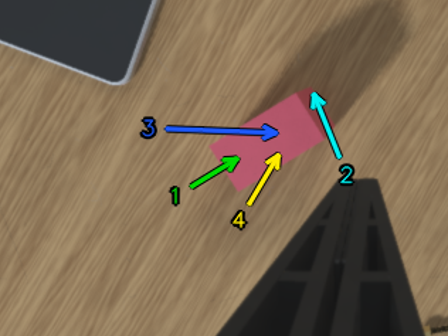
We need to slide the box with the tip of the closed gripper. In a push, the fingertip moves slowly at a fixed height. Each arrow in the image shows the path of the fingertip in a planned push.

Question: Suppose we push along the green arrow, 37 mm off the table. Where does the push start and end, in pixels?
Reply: From (192, 186) to (236, 159)

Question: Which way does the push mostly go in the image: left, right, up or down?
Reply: right

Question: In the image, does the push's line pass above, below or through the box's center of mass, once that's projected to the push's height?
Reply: Through it

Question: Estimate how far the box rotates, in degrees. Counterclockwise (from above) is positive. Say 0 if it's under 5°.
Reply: 0
